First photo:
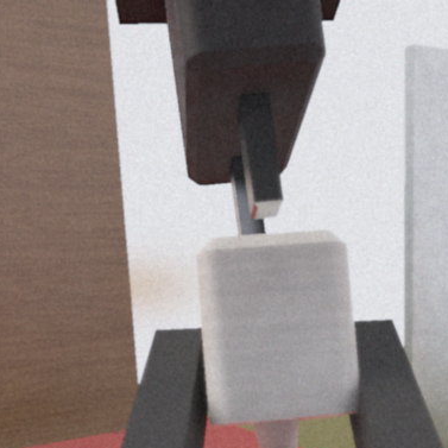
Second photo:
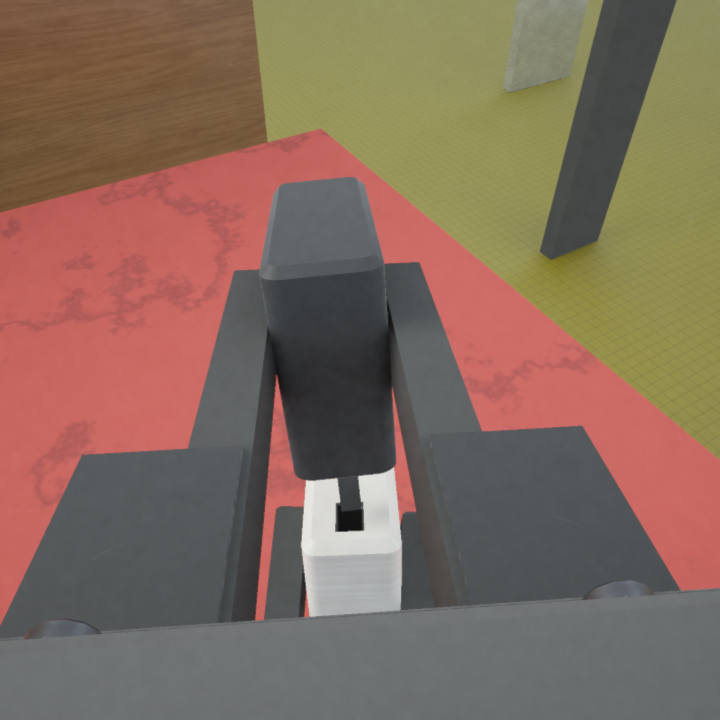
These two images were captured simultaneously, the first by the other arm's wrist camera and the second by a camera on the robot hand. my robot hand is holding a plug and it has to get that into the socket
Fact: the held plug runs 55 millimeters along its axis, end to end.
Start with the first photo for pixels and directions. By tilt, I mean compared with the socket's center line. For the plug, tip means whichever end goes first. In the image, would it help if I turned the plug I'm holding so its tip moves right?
No
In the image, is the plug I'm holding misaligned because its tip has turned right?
Yes
